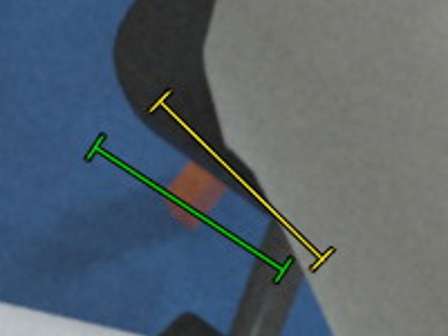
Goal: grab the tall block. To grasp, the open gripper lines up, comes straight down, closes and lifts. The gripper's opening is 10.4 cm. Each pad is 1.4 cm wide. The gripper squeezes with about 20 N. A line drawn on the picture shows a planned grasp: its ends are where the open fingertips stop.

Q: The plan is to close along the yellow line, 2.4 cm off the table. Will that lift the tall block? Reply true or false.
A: true
